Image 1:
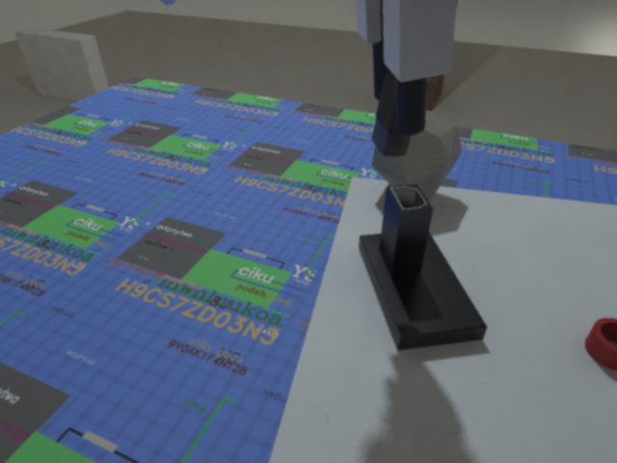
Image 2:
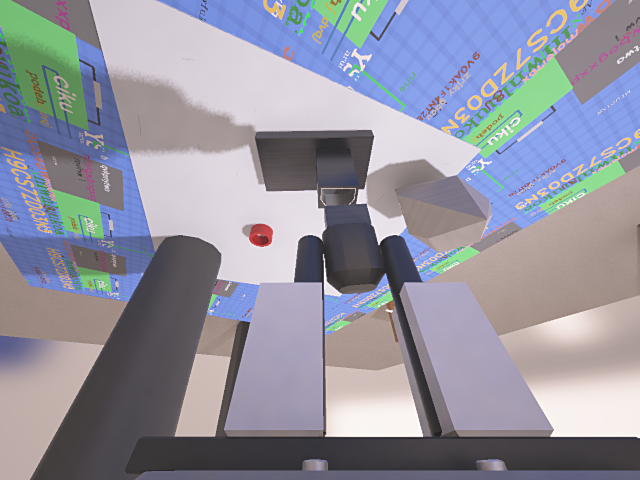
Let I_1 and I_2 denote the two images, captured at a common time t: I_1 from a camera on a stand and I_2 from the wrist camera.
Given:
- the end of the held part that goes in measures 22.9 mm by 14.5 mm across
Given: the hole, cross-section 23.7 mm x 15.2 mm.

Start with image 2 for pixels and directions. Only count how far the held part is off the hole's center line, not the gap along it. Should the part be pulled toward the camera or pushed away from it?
pushed
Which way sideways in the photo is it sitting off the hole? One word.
right
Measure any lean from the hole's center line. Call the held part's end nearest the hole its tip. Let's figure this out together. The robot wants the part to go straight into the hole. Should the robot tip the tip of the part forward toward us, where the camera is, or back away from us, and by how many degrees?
Back away from us, 9 degrees.
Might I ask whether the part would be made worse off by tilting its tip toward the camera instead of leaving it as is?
Yes
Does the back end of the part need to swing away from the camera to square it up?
No
